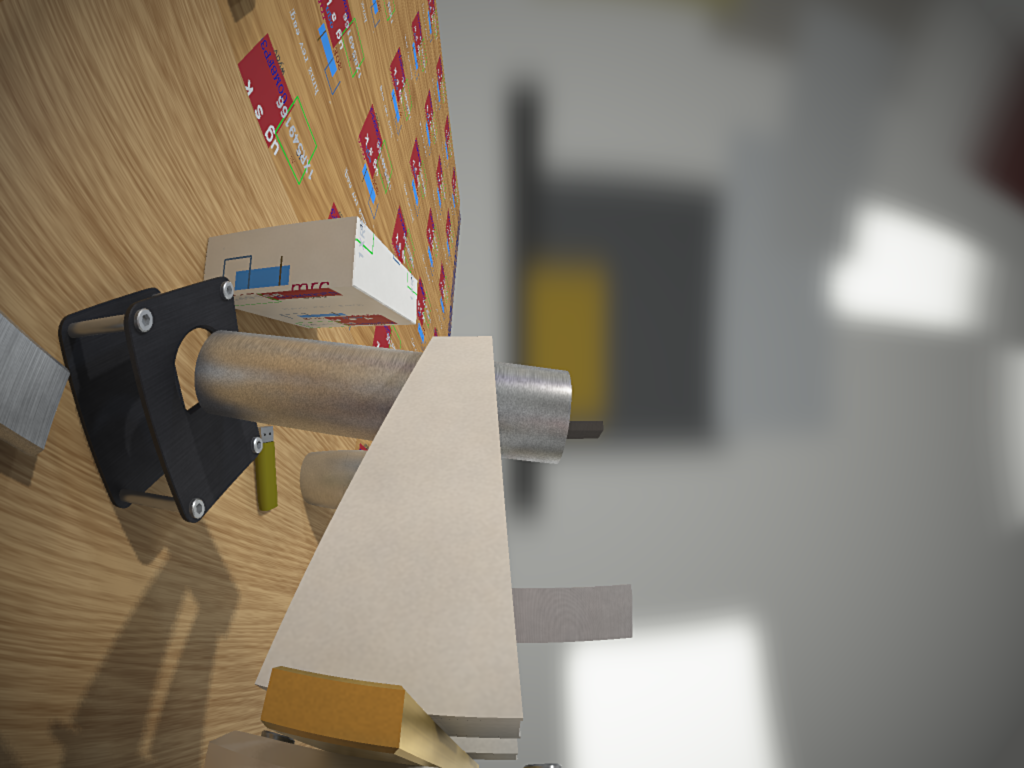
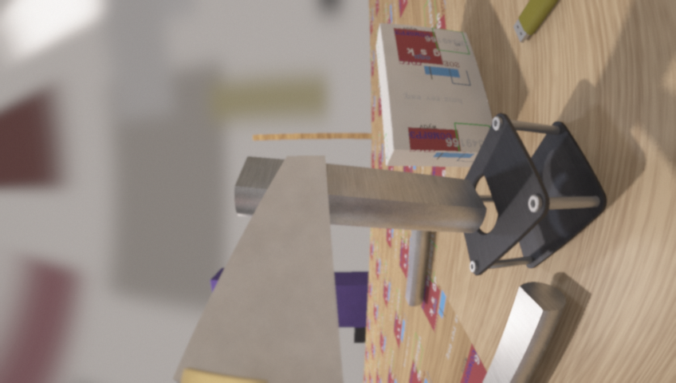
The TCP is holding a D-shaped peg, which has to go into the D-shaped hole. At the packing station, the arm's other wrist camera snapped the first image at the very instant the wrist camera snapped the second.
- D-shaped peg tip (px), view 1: (218, 372)
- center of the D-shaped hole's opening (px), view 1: (204, 372)
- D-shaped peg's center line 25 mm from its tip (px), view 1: (280, 381)
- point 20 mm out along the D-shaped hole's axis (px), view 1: (249, 371)
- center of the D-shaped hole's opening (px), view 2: (482, 204)
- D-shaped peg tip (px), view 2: (471, 205)
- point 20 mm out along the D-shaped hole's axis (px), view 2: (449, 204)
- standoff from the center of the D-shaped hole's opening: 7.0 mm
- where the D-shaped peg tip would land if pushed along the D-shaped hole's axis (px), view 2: (482, 205)
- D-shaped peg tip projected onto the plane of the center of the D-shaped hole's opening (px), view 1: (203, 373)
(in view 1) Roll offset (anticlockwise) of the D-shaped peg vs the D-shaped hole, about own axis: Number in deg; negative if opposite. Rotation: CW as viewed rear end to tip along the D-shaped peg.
16
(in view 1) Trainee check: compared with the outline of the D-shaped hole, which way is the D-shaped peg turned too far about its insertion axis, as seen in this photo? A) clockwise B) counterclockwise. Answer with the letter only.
B
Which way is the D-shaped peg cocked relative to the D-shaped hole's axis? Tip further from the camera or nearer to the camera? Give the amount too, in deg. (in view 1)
3° nearer
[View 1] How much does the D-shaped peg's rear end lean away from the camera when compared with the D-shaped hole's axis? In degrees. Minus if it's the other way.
3
